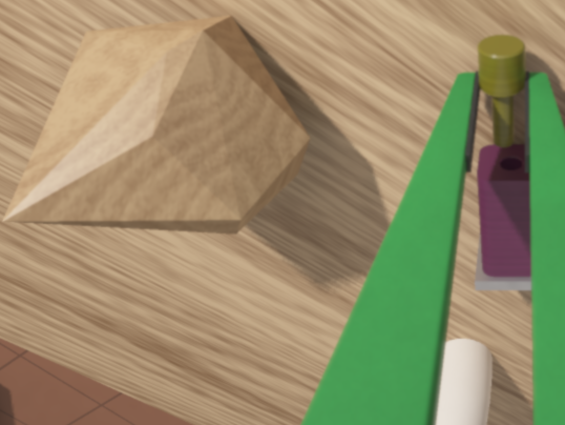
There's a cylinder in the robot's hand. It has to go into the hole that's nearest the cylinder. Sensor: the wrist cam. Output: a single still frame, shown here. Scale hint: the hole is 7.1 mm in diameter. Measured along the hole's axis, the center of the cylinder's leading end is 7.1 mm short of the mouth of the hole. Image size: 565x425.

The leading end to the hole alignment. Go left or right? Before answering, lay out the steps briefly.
Leading end at (503, 140), hole at (511, 163)
Gap along the axis ≈ 7.1 mm
Pushed straight in, it lands at (504, 159)
Its miss has a component of 7.2 px left
Scale that way ≈ 3.16 px/mm
Offset = 7.2 / 3.16 = 2.3 mm
Answer: Right
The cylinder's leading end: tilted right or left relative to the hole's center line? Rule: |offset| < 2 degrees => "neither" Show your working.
Leading end at (503, 140)
30 mm back along its center line: (501, 57)
If it were straight, that would be at (500, 53)
The difference has a component of 0.6 px right
At about 3.47 px/mm, that's 0.6 / 3.47 = 0.2 mm
Its back end leans asin(0.2 / 30) = 0° that way
Answer: neither
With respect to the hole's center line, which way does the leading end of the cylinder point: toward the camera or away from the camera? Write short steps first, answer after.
If it were straight, the cylinder would be seen about 57° from end-on
It's seen about 53° from end-on
Its back end leans 57 - 53 = 4° toward the camera, so its leading end points away from the camera
Answer: Away
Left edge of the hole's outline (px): (500, 163)
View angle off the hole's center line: 55 degrees
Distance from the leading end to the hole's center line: 3.2 mm
